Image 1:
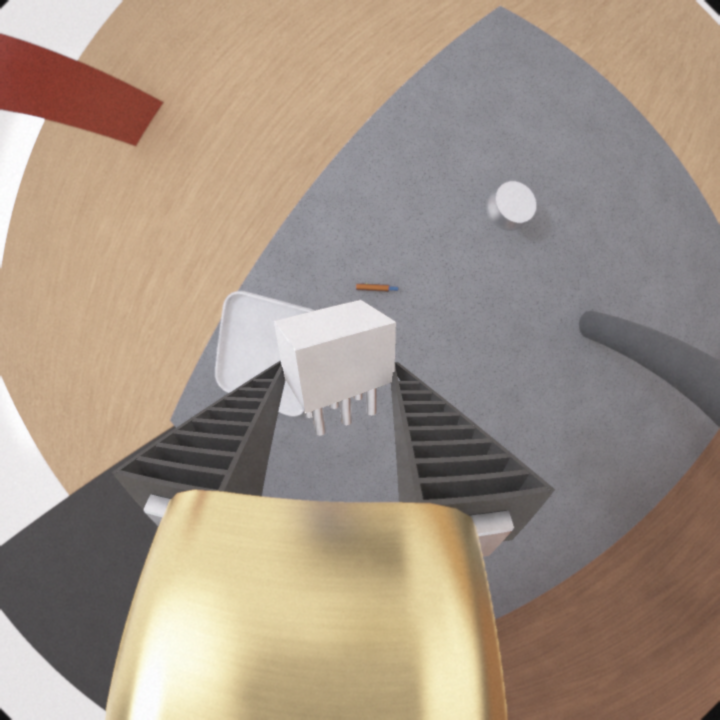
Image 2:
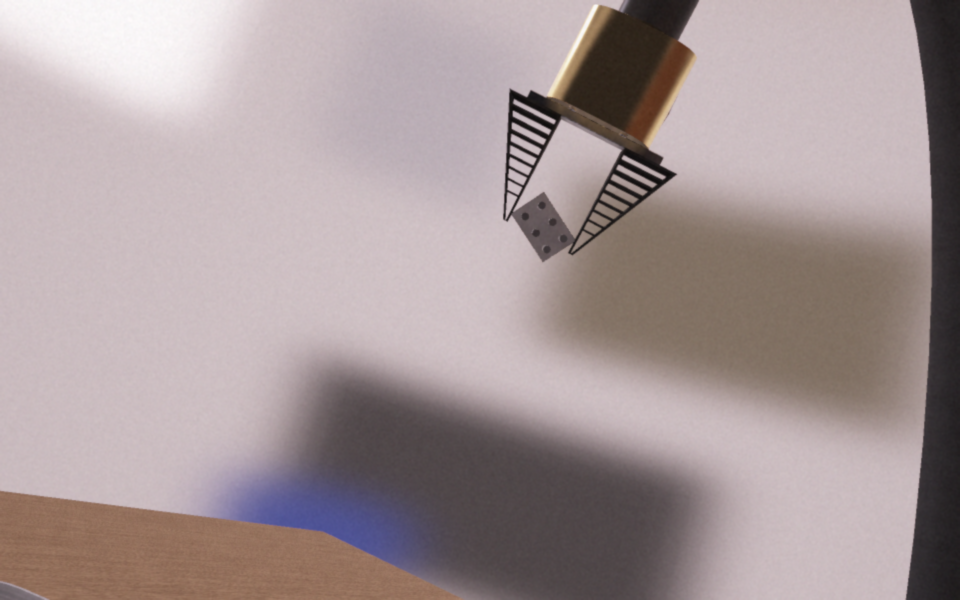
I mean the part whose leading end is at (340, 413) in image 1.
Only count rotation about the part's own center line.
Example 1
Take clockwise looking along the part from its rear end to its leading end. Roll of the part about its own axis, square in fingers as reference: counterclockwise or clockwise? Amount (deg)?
counterclockwise, 29°
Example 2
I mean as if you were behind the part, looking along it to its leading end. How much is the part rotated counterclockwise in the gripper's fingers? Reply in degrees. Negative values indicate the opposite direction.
29
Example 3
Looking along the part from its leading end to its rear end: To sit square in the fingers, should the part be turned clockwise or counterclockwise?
counterclockwise
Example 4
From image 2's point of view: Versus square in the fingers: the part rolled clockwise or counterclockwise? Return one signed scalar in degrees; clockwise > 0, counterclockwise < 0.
29
